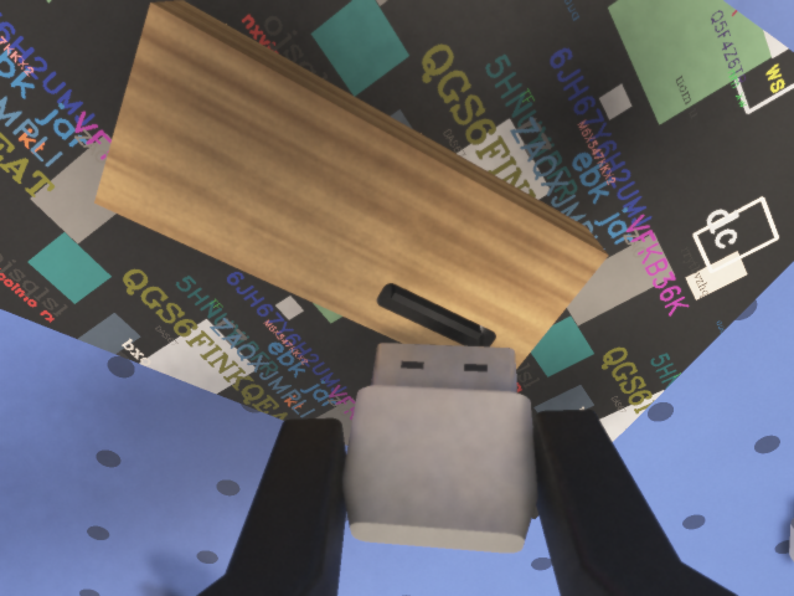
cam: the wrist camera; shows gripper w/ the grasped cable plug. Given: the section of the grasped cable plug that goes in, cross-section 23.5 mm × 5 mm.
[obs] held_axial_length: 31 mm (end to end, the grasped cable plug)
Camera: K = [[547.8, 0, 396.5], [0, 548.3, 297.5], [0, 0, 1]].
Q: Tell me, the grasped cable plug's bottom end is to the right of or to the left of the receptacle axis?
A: Right

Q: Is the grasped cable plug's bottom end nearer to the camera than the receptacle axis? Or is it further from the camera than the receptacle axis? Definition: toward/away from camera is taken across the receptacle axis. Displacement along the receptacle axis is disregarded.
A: Further
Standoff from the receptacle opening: 9 mm
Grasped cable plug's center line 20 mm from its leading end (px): (439, 460)

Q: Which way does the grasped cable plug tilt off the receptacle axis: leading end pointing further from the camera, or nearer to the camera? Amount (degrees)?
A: 16 degrees nearer

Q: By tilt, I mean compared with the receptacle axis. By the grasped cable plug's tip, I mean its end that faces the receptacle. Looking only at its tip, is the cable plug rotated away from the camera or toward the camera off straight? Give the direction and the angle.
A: Toward the camera, 16°
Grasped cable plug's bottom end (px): (445, 353)

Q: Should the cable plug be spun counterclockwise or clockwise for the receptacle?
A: Clockwise

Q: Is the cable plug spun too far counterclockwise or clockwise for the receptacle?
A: Counterclockwise

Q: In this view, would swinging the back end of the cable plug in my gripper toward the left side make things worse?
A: Yes

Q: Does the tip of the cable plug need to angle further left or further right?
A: Further left
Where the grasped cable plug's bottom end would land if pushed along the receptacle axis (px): (441, 325)
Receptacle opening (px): (437, 319)
